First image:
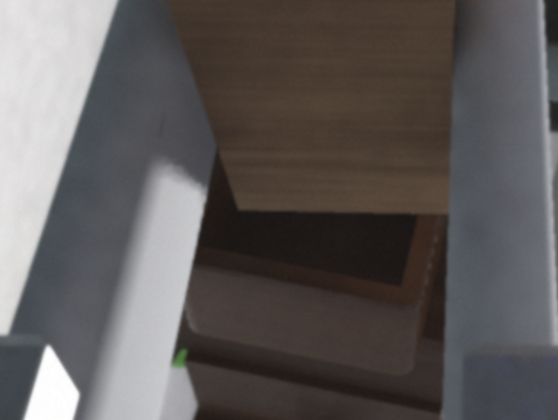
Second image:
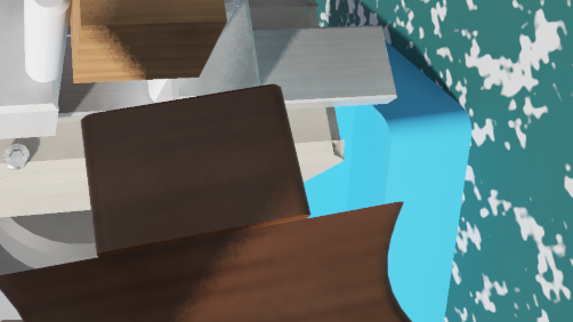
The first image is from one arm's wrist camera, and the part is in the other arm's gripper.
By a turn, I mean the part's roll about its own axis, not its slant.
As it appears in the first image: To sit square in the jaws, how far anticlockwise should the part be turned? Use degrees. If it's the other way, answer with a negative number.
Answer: -2

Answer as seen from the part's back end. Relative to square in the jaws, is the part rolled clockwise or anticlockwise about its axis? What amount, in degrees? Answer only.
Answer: clockwise, 2°
